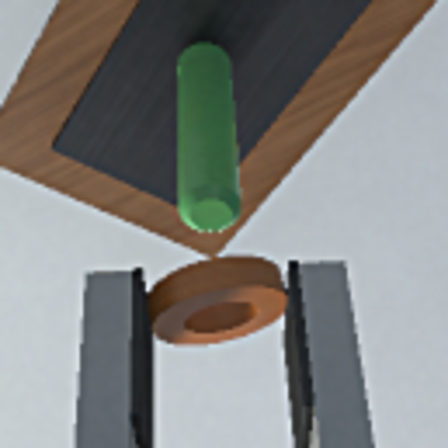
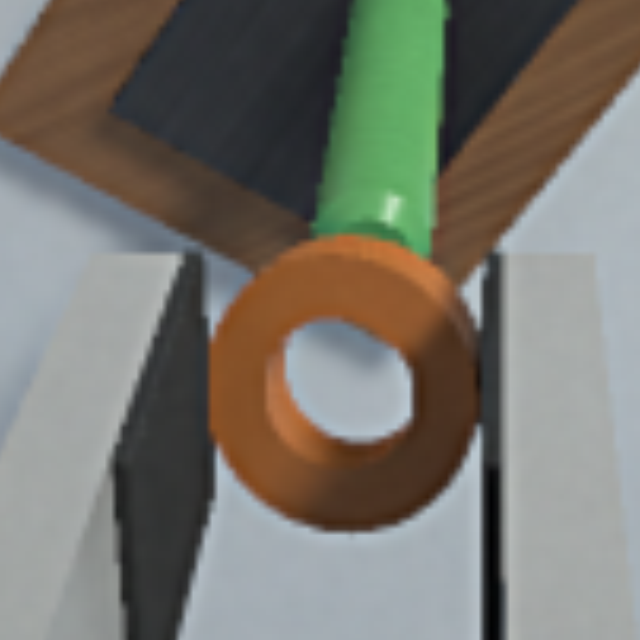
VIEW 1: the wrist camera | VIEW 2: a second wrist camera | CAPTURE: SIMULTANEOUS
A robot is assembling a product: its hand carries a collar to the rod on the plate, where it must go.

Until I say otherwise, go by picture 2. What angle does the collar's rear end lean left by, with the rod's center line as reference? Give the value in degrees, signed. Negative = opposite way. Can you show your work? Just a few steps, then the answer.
Leading end at (355, 368)
10 mm back along its center line: (318, 424)
If it were straight, that would be at (343, 472)
The difference has a component of 30.6 px left
At about 15.19 px/mm, that's 30.6 / 15.19 = 2.0 mm
Its rear end leans asin(2.0 / 10) = 12° that way, so its leading end points right
So: 12
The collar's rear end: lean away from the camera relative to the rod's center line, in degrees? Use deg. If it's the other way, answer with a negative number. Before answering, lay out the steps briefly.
Leading end at (355, 368)
10 mm back along its center line: (318, 424)
If it were straight, that would be at (343, 472)
The difference has a component of 36.8 px toward the camera
At about 11.84 px/mm, that's 36.8 / 11.84 = 3.1 mm
Its rear end leans asin(3.1 / 10) = 18° that way, so its leading end points away from the camera
So: -18
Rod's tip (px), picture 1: (210, 215)
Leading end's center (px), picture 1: (214, 287)
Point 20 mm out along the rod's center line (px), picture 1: (215, 313)
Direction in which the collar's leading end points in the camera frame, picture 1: [-0.21, -0.90, 0.38]
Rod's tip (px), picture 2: (370, 253)
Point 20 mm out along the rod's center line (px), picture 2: (349, 433)
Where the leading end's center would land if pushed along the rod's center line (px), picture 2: (370, 245)
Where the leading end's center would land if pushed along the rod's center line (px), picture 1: (211, 219)
